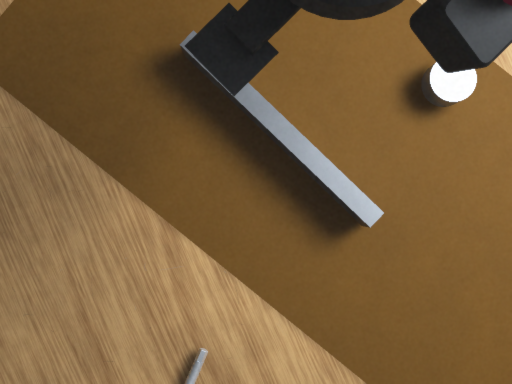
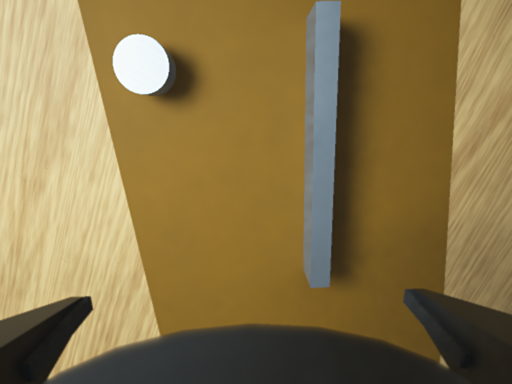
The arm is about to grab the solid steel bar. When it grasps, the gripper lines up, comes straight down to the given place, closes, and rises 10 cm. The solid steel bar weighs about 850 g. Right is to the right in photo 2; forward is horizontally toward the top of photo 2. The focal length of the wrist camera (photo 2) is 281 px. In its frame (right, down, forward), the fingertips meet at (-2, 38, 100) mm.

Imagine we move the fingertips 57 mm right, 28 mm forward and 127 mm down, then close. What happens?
It's held firmly, and lifts cleanly.

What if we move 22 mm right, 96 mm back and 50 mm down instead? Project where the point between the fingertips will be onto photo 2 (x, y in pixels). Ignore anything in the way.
(286, 383)

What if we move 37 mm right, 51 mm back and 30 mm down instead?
(323, 347)
